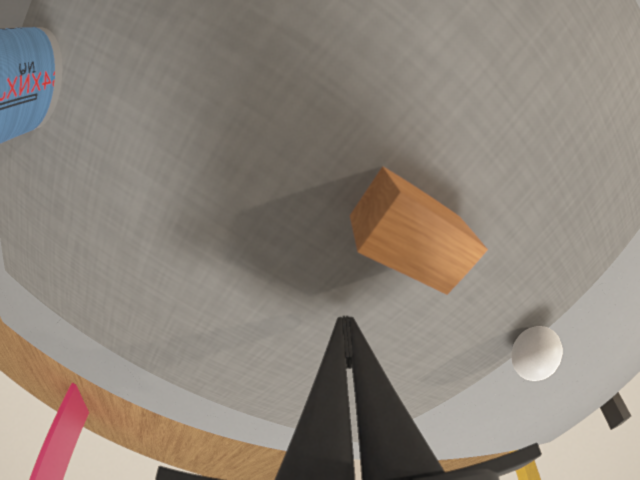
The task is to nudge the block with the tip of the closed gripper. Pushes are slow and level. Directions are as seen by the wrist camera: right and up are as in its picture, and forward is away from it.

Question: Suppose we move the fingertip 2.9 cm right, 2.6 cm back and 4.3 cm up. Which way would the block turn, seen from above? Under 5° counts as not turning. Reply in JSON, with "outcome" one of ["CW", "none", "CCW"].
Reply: {"outcome": "CCW"}
